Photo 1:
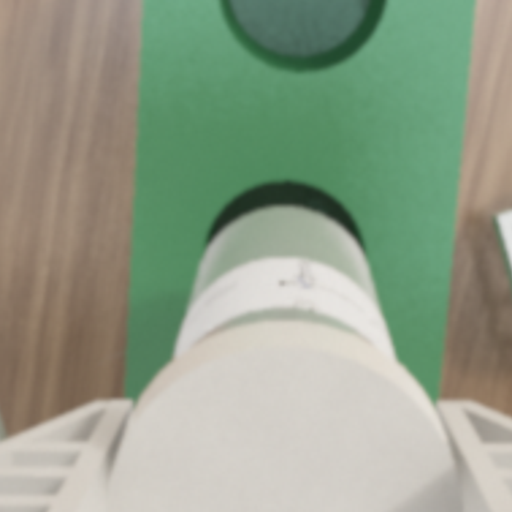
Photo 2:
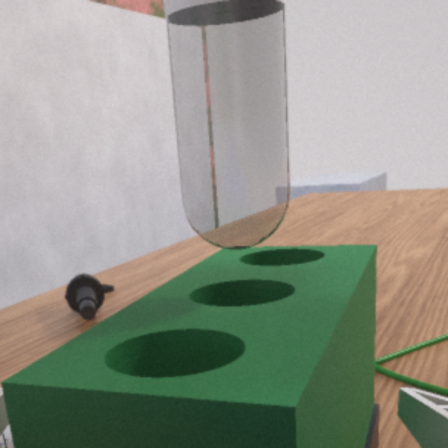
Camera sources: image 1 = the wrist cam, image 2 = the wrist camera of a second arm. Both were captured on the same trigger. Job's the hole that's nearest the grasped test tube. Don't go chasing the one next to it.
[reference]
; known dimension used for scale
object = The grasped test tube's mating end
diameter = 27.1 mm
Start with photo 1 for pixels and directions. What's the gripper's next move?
It's lined up and straight, so guide it straight in.
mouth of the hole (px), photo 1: (284, 262)
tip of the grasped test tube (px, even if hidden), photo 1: (283, 277)
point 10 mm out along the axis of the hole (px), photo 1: (284, 274)
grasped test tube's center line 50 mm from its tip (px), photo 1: (283, 357)
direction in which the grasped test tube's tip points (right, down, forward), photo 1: [0.04, -0.22, 0.97]
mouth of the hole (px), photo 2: (241, 291)
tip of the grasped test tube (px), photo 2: (238, 247)
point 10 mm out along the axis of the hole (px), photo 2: (239, 254)
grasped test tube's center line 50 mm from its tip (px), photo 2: (225, 29)
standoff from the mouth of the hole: 12 mm
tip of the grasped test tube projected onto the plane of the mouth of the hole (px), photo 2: (240, 292)
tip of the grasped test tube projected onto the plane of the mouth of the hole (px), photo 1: (283, 263)
